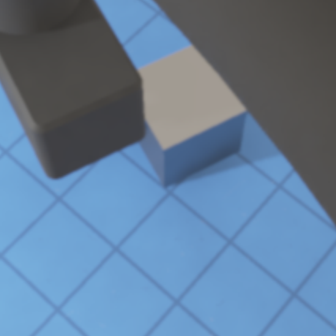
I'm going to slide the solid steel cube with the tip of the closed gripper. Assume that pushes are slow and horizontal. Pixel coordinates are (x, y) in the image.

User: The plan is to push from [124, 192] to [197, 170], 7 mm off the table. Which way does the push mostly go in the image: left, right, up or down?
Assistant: right

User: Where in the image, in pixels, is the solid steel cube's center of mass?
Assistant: [182, 115]

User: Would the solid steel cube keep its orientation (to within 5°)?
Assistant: No.
